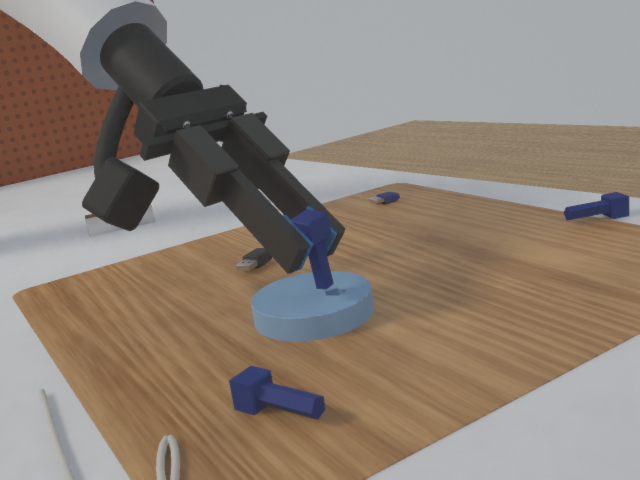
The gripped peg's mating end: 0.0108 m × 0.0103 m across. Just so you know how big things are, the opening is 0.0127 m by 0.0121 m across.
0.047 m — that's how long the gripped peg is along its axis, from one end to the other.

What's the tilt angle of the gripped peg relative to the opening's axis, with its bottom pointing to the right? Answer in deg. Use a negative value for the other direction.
5

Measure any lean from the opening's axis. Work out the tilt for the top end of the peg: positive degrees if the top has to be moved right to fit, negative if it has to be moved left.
+5°

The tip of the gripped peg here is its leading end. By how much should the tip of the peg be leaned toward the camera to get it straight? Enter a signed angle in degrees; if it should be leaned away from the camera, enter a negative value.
10°

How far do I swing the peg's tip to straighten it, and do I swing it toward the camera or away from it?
10°, toward the camera

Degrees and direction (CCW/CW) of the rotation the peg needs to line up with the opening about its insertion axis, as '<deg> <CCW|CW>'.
11 CCW

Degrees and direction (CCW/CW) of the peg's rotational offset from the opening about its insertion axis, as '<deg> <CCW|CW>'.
11 CW

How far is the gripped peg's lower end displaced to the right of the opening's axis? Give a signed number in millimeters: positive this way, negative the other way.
-5.6

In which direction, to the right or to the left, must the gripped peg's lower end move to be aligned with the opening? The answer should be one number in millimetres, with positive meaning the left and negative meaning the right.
-5.6

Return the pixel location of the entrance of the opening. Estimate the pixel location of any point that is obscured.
(334, 291)

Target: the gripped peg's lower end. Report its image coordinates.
(324, 284)

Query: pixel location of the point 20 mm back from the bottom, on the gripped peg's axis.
(317, 256)

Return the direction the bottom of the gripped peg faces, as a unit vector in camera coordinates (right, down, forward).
[0.21, 0.87, 0.45]

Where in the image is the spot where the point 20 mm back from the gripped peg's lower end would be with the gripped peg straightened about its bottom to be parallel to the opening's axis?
(320, 253)

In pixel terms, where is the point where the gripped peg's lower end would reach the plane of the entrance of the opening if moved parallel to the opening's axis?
(325, 294)
